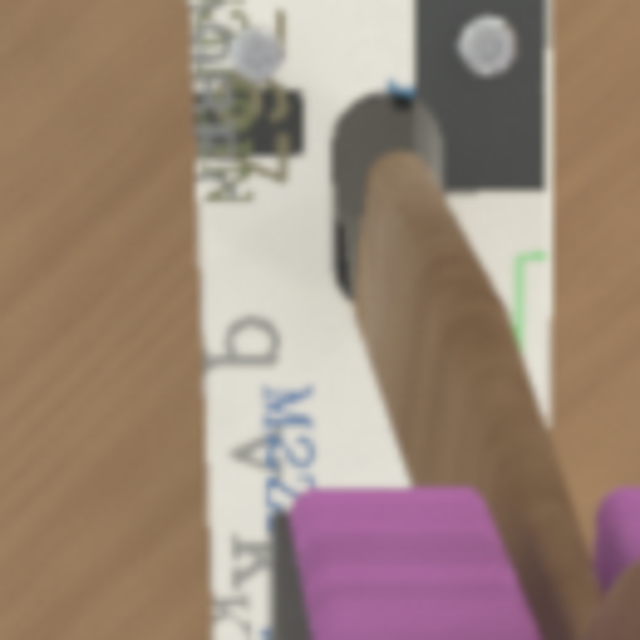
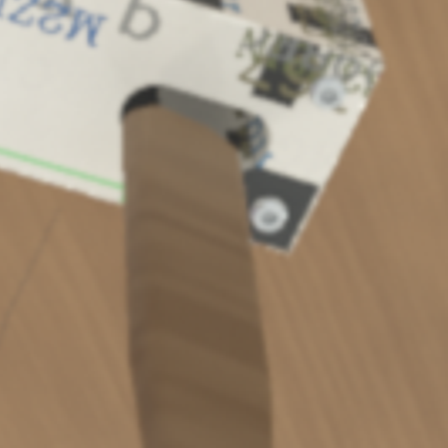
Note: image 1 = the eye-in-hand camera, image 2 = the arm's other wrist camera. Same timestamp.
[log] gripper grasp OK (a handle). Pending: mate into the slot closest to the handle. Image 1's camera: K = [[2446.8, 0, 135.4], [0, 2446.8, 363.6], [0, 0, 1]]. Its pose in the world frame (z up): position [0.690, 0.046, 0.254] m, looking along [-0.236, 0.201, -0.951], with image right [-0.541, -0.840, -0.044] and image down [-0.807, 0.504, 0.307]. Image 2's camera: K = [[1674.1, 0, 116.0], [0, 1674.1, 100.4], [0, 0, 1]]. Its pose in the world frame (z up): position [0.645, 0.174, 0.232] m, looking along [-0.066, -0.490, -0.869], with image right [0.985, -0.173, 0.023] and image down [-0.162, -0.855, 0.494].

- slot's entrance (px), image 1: [385, 205]
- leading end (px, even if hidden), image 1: [387, 233]
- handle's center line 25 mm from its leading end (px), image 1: [420, 312]
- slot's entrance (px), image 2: [195, 128]
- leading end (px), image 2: [178, 126]
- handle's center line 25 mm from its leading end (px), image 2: [189, 245]
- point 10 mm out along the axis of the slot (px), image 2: [200, 169]
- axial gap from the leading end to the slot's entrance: 1 mm
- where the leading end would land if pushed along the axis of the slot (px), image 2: [178, 123]
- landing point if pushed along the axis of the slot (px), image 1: [386, 231]
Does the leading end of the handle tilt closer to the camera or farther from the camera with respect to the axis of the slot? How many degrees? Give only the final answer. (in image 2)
3° closer
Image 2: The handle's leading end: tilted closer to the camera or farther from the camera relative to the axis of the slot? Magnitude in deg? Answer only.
3° closer
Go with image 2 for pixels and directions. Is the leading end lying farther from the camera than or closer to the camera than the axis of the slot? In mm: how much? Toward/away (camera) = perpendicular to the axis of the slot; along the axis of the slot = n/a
1 mm closer
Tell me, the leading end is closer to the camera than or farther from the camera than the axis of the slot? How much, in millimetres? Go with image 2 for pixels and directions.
1 mm closer
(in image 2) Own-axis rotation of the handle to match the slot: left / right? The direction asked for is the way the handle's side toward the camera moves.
left
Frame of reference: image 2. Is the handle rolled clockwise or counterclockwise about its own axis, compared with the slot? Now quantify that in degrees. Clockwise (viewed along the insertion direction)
8° clockwise
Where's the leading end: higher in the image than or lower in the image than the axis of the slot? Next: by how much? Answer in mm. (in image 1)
2 mm lower
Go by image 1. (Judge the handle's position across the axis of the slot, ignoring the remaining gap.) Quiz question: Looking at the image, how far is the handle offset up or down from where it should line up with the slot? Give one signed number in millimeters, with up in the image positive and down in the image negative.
-2 mm
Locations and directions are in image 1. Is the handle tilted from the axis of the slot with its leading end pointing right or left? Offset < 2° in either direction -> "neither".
left
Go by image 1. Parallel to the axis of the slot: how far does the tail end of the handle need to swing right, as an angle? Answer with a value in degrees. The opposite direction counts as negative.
-3
